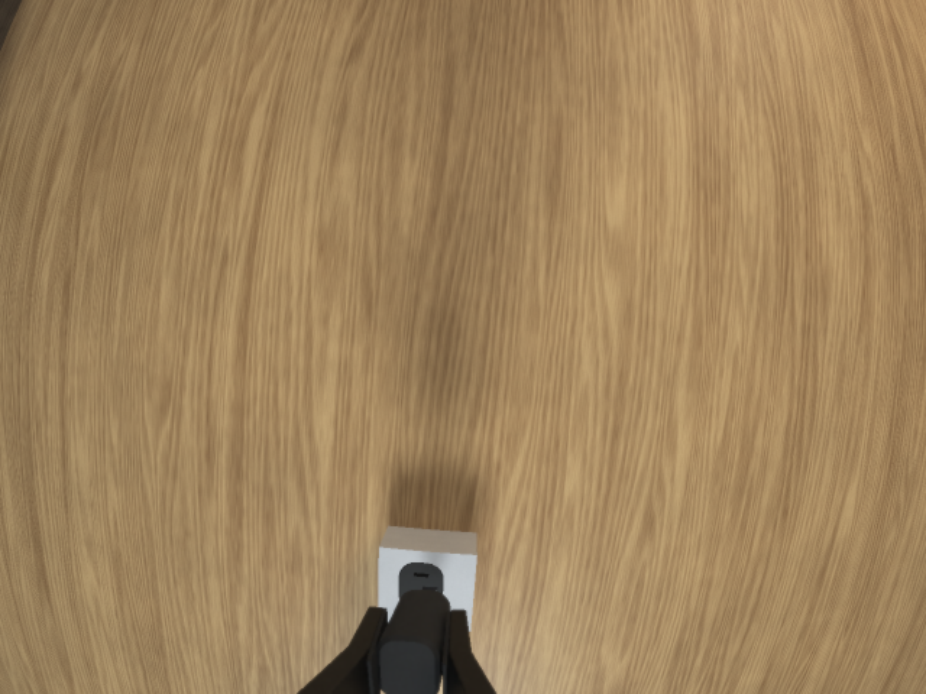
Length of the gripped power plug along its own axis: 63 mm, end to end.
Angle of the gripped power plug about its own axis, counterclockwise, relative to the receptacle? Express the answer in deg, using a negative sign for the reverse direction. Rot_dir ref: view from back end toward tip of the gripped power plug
4

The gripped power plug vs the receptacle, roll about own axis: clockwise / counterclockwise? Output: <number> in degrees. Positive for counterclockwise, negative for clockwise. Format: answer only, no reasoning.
4

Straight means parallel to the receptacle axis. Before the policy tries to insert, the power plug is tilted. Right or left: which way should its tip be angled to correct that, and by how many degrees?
Left, 4 degrees

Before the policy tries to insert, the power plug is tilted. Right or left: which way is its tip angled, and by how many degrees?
Right, 4 degrees

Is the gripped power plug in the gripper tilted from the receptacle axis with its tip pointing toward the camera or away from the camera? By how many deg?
Away, 6 deg

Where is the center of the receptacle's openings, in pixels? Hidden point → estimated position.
(420, 586)

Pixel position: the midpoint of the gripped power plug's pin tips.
(430, 601)

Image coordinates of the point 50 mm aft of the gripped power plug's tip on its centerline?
(413, 654)

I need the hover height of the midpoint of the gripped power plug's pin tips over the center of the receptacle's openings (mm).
13.4 mm

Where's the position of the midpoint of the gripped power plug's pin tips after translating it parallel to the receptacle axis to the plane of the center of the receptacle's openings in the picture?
(432, 587)
